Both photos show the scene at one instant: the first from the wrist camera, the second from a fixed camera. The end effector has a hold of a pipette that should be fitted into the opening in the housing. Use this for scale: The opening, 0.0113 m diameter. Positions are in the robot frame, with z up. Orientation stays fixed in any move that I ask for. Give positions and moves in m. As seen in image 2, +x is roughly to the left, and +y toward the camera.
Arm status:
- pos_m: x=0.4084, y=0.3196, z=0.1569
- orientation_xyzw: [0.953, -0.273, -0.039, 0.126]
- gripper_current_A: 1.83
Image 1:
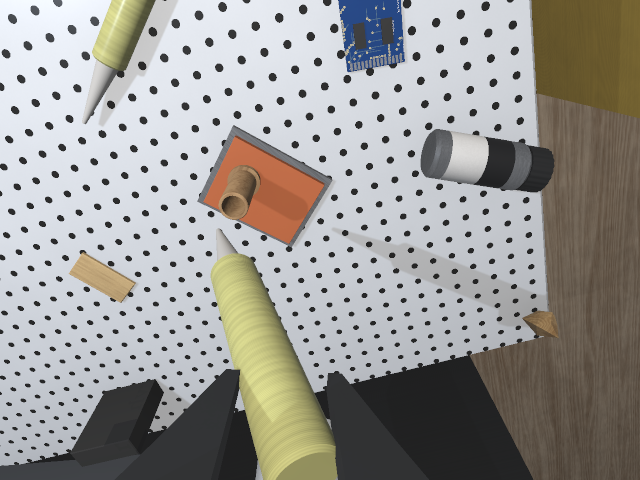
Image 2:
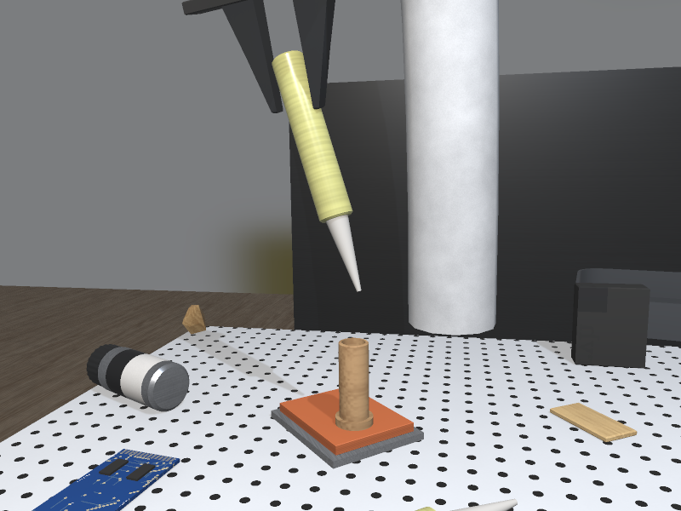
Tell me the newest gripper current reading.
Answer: 1.83 A
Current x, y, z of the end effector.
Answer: x=0.4084, y=0.3196, z=0.1569
